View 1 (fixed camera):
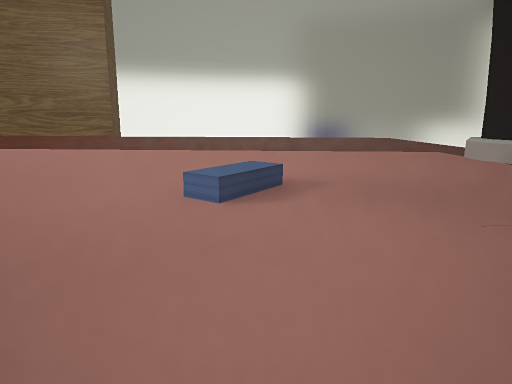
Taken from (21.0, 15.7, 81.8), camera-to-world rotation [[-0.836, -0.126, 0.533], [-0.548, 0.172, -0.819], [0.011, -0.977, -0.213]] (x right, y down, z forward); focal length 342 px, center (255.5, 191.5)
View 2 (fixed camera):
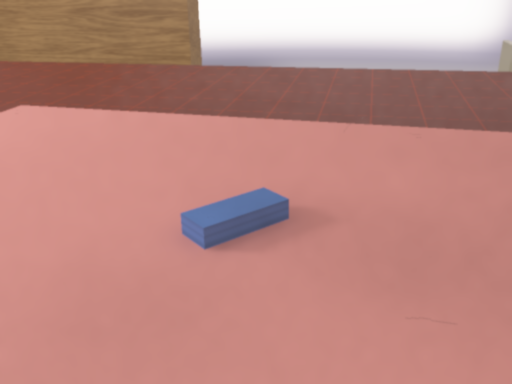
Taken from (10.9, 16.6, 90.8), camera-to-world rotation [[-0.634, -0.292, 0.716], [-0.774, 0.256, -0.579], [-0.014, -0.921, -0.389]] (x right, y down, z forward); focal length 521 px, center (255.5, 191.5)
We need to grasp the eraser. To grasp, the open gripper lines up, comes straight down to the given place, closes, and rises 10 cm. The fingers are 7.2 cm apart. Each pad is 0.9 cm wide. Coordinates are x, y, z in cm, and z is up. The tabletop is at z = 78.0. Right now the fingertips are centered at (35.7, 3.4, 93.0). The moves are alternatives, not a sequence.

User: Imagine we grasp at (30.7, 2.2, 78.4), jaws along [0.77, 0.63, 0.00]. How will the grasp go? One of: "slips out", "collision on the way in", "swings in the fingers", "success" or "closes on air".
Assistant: success

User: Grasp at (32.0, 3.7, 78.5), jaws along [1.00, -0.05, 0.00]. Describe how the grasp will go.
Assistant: It's held firmly, and lifts cleanly.

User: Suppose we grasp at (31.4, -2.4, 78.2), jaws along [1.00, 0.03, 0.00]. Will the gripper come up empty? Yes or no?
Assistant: Yes

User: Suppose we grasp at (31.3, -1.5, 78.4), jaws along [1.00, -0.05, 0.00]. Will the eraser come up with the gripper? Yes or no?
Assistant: Yes

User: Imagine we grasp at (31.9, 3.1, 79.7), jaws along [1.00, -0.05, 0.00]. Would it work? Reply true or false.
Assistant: false

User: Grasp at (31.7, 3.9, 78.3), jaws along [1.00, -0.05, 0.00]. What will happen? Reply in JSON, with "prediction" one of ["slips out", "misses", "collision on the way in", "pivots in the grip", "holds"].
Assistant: {"prediction": "holds"}

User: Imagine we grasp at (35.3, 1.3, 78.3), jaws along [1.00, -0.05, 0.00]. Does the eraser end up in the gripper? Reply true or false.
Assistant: false

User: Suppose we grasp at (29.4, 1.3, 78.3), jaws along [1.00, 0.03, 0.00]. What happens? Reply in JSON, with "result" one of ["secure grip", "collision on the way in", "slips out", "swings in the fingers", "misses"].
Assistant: {"result": "secure grip"}

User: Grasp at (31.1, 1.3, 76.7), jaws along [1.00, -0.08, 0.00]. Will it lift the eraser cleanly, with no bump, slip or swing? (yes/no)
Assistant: no

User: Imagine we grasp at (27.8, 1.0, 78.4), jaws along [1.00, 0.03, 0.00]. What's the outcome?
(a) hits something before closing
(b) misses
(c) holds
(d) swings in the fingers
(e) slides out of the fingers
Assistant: a

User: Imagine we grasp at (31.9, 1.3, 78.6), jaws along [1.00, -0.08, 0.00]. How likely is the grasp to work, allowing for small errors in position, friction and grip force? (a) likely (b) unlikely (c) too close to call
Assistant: a
